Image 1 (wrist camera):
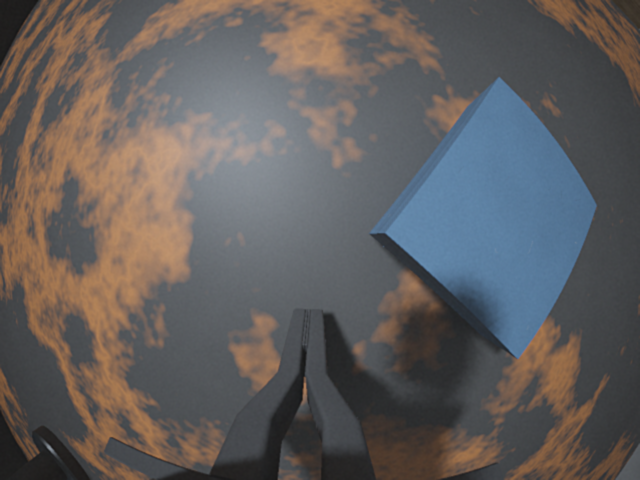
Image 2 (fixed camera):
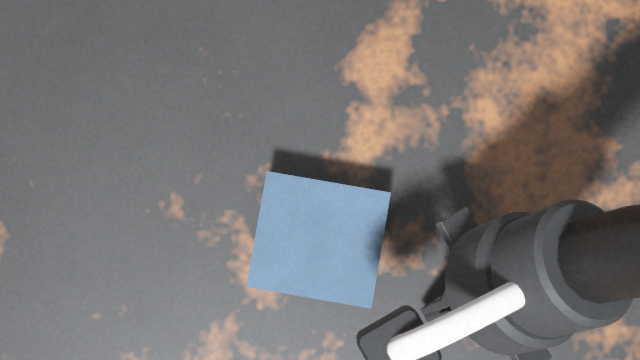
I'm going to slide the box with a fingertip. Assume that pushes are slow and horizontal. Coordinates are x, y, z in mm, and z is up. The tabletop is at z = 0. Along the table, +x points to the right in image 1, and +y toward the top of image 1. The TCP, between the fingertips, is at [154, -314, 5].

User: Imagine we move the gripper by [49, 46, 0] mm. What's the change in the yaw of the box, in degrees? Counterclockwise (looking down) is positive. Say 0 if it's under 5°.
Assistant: -21
